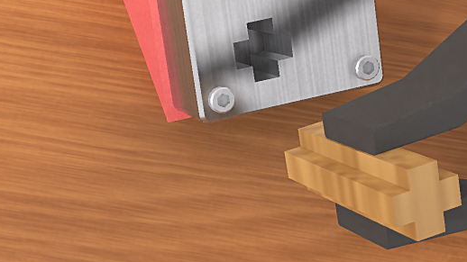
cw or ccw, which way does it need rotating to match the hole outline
cw
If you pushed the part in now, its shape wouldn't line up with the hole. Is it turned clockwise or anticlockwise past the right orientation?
It's turned anticlockwise past it.
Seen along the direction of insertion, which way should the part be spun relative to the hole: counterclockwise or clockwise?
It should be spun clockwise.
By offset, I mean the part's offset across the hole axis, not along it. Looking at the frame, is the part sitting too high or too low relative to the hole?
Too low
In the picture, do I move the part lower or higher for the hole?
Move it higher in the picture.
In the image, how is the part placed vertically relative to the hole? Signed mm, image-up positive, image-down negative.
-19.2 mm
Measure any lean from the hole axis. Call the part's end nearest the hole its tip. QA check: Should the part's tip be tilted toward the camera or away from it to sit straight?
The tip should be tilted 5° away from the camera.
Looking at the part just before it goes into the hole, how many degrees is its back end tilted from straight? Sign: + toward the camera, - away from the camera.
-5°
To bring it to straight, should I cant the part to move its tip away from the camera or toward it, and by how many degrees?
Tip away from the camera, 5°
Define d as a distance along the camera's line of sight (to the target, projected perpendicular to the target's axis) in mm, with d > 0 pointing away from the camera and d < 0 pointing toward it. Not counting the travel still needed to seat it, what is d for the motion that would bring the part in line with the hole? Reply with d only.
-7.1
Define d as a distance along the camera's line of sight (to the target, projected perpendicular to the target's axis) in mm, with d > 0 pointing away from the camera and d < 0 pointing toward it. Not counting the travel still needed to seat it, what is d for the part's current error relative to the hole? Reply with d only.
7.1
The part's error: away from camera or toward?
Away from the camera.
